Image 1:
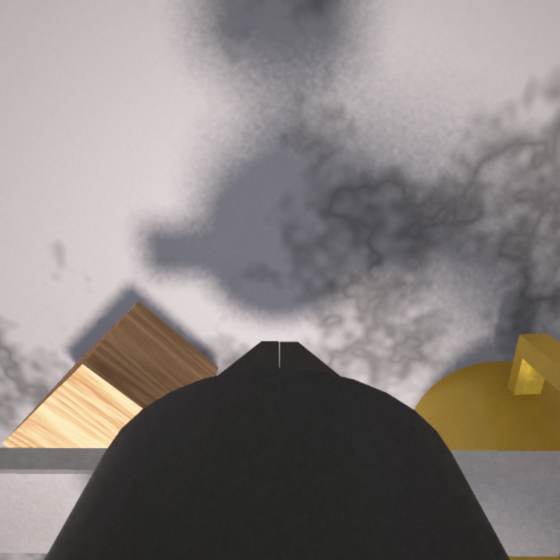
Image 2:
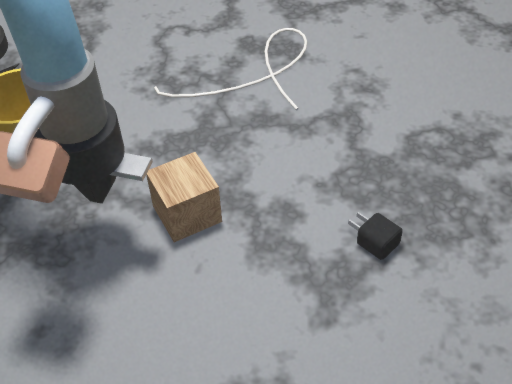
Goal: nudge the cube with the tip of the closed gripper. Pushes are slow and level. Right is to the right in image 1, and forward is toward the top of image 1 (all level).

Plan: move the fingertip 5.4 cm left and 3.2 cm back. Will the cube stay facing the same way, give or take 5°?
Yes.

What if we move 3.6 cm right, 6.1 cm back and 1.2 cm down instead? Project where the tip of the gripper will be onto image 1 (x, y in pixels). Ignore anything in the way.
[359, 451]

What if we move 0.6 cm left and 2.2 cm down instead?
[264, 320]
